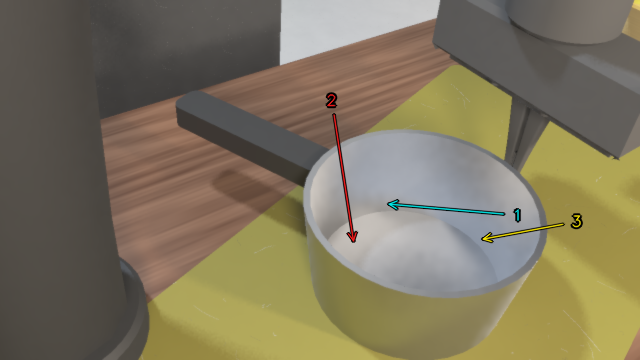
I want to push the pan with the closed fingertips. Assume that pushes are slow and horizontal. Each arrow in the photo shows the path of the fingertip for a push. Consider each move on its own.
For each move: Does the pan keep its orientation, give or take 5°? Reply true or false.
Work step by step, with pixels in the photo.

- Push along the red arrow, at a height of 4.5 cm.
Center of mass: (402, 244)
Path: (334, 114) to (353, 240)
Looking along the push, its line passes 3.1 cm right of the center of mass.
Pushing on the right turns it counterclockwise.
Answer: false

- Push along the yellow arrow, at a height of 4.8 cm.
Center of mass: (402, 244)
Path: (563, 224) to (483, 239)
Looking along the push, its line passes 2.7 cm left of the center of mass.
Pushing on the left turns it clockwise.
Answer: false
